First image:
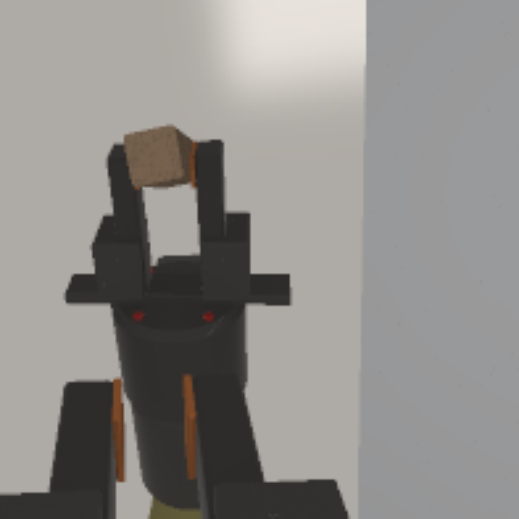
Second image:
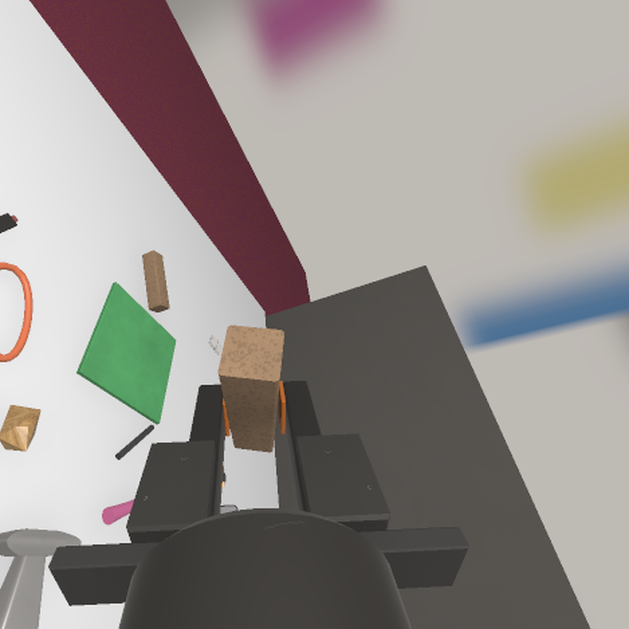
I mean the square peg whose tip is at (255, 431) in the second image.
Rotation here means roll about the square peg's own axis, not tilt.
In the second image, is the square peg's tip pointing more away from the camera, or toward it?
Away

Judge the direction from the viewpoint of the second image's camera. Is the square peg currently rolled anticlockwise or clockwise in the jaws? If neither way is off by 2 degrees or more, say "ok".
Clockwise
